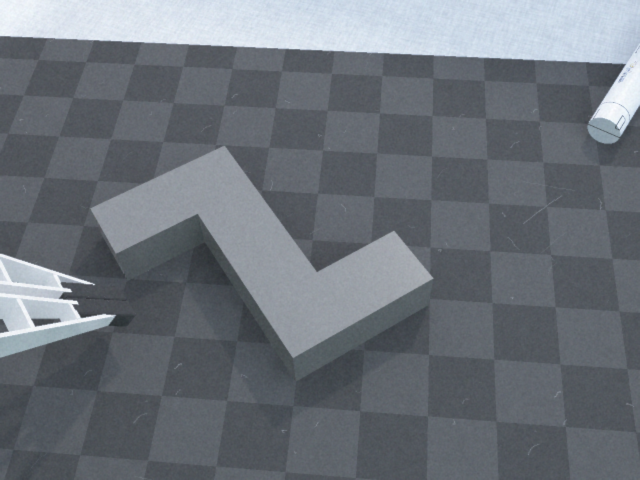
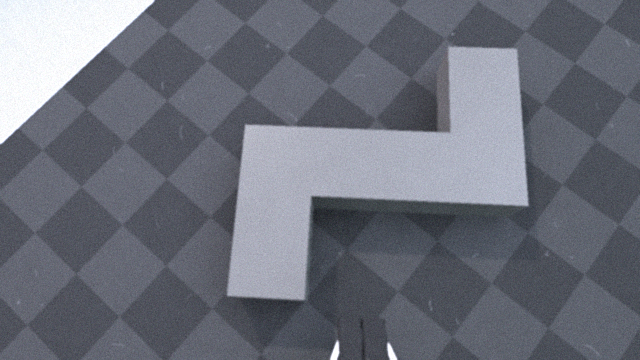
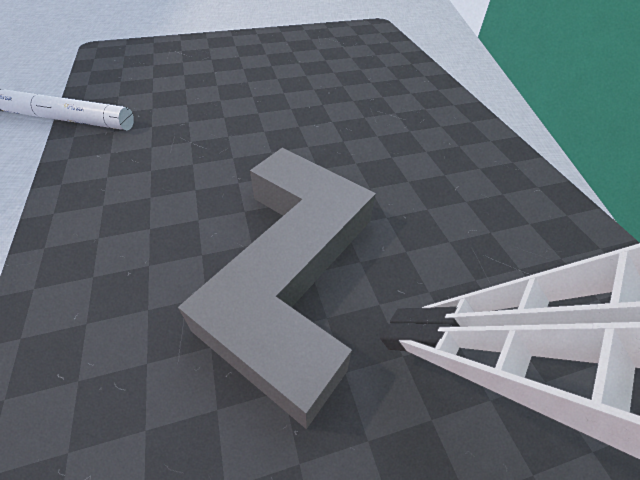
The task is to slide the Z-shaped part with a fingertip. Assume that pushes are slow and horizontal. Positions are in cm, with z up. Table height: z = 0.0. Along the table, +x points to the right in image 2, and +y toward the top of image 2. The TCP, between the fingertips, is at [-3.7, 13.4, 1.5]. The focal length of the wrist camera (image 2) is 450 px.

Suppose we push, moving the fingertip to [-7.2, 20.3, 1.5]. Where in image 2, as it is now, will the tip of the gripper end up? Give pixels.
[272, 146]

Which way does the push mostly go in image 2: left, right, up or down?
up

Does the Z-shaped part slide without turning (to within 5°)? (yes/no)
no

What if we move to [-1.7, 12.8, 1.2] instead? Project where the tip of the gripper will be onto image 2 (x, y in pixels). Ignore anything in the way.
[418, 341]

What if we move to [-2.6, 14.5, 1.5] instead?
[390, 294]
